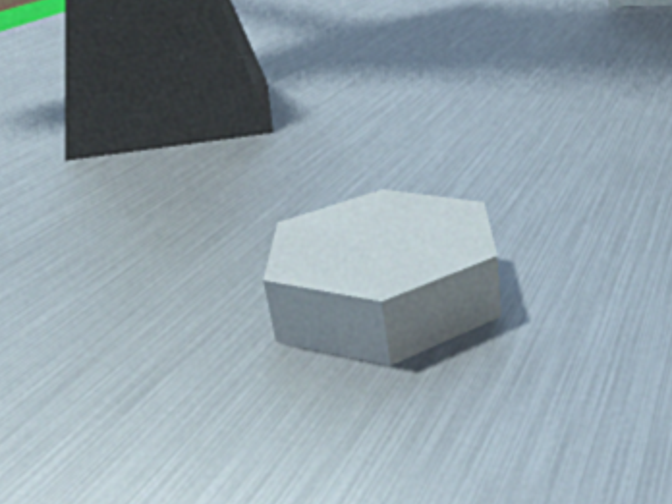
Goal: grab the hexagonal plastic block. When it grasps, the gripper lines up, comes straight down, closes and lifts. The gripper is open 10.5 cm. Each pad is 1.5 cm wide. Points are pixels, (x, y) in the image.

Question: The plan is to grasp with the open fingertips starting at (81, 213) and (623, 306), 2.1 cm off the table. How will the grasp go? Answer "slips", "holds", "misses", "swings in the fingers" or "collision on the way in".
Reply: misses
